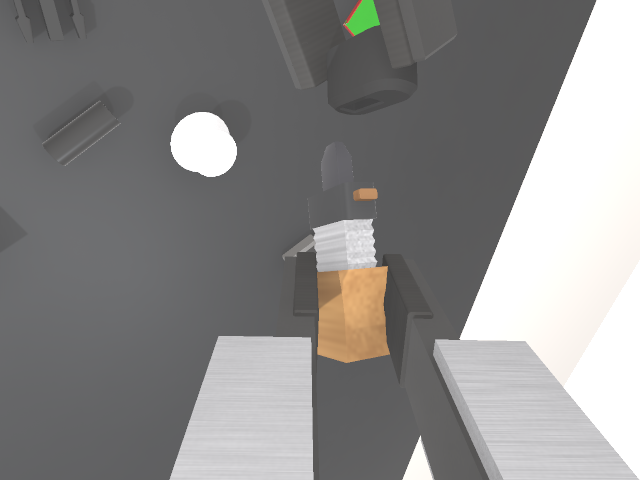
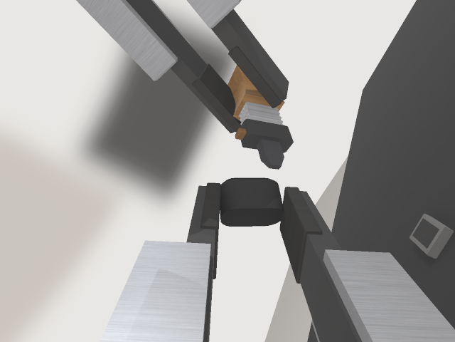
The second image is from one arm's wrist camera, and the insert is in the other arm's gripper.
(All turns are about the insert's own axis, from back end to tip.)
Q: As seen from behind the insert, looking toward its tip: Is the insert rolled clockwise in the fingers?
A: yes
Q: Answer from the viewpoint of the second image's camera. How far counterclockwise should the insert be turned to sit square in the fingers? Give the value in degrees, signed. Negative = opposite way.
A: -25
